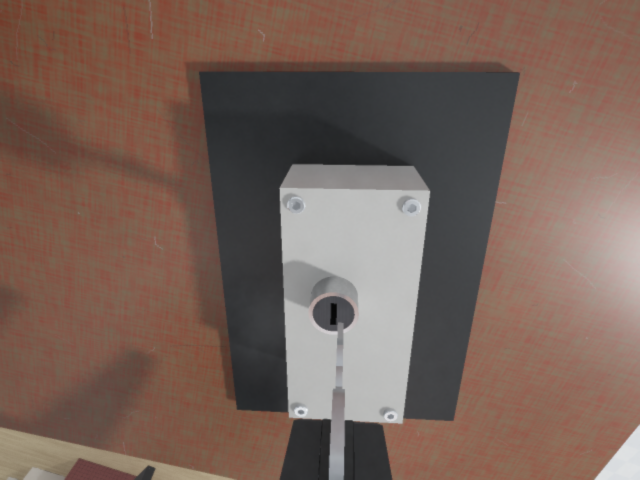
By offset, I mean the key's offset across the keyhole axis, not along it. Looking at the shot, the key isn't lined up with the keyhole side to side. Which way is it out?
Right
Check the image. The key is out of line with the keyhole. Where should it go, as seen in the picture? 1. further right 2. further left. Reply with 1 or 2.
2
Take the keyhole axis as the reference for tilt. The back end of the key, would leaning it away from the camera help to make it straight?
No
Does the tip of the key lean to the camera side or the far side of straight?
It leans to the camera side, by 7°.
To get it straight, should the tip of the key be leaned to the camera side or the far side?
Lean it 7° to the far side.
